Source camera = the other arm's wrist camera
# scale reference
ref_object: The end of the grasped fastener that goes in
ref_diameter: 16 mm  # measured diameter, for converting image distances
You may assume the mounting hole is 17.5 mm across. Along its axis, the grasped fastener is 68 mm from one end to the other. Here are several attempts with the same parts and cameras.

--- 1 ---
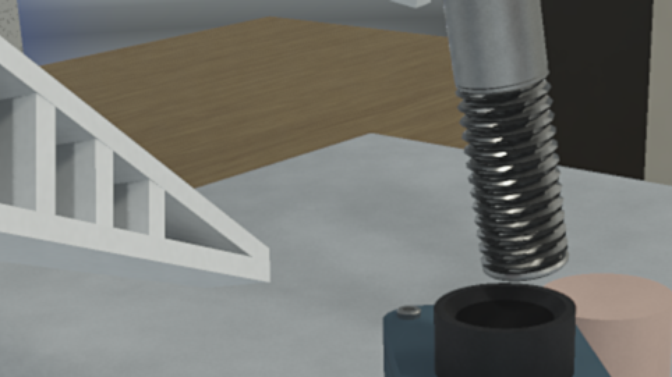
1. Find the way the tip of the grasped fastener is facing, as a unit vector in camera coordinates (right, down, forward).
[0.18, 0.88, 0.44]
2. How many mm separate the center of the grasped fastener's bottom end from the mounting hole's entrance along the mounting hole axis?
6 mm

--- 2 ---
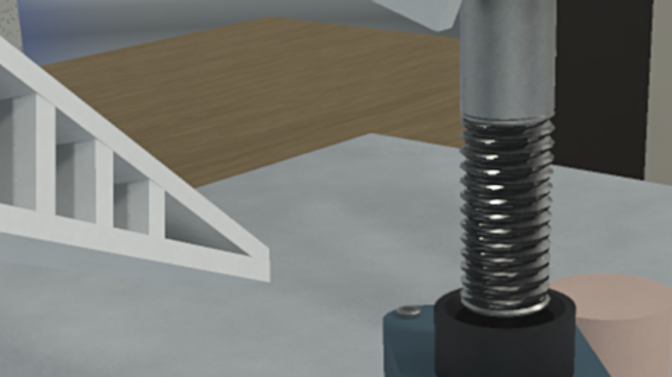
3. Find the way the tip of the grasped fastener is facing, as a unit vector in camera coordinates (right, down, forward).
[0.04, 0.91, 0.41]
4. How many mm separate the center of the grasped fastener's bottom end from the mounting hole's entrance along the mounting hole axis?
1 mm

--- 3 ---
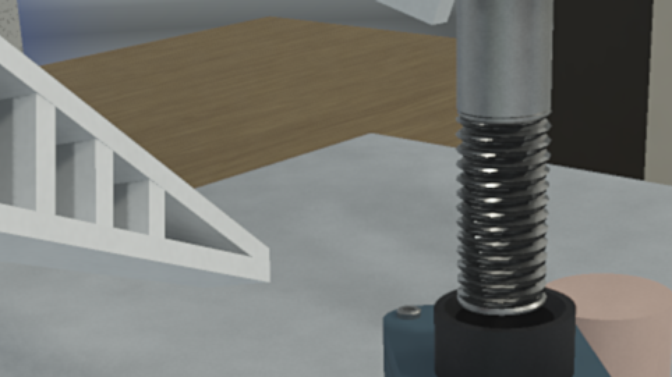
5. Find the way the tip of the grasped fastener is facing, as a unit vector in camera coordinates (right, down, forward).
[0.04, 0.91, 0.41]
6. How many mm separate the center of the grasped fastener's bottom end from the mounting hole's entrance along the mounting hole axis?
1 mm

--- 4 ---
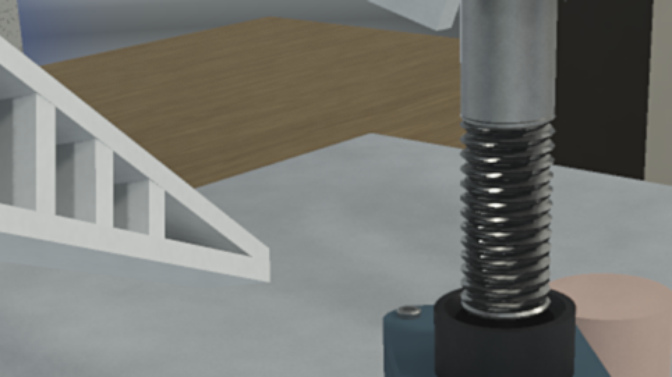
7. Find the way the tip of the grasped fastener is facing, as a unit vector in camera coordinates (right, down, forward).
[0.04, 0.91, 0.41]
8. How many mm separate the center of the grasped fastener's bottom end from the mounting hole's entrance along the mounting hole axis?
0 mm

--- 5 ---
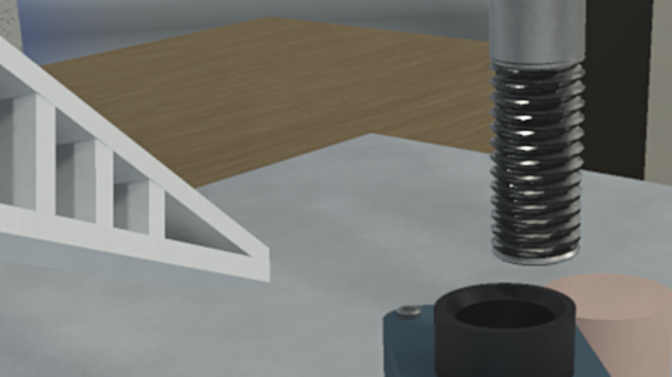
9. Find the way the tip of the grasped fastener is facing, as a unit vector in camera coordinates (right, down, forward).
[0.05, 0.90, 0.42]
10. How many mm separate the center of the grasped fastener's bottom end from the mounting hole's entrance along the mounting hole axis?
9 mm

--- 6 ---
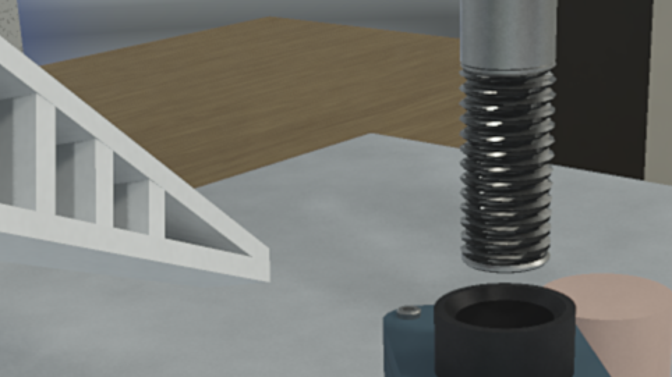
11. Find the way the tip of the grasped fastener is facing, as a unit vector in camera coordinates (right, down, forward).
[0.04, 0.91, 0.41]
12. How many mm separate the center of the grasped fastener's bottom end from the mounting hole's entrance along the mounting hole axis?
9 mm

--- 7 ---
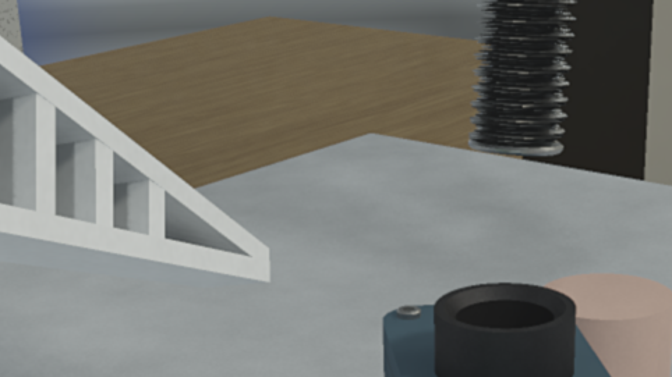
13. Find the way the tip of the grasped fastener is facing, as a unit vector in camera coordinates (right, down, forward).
[-0.04, 0.95, 0.30]
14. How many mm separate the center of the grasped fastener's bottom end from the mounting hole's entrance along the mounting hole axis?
30 mm

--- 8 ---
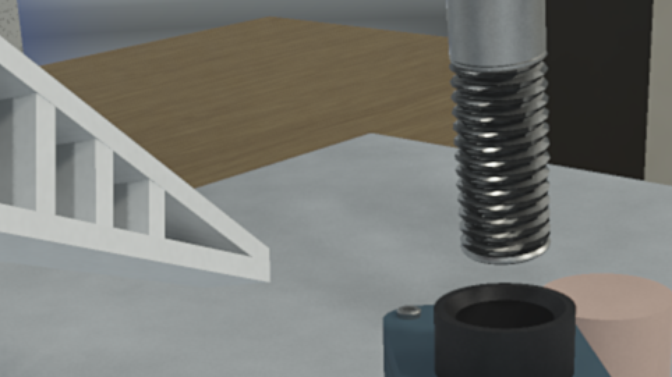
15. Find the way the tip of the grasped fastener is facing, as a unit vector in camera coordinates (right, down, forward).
[0.10, 0.86, 0.49]
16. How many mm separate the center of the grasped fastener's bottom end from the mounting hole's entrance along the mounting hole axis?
11 mm
